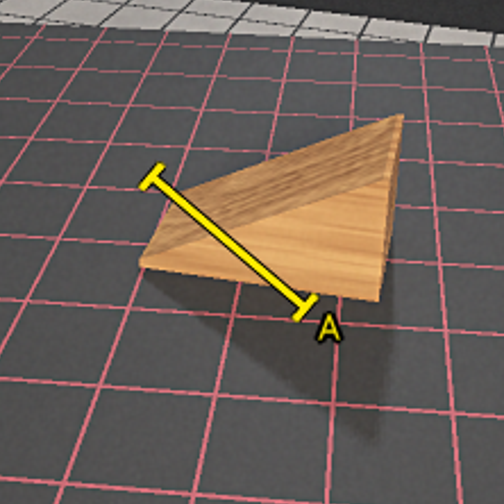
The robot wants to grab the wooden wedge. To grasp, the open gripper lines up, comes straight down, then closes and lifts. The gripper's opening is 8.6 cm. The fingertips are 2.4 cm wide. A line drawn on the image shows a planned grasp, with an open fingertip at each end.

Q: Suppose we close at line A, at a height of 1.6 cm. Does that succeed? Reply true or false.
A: false
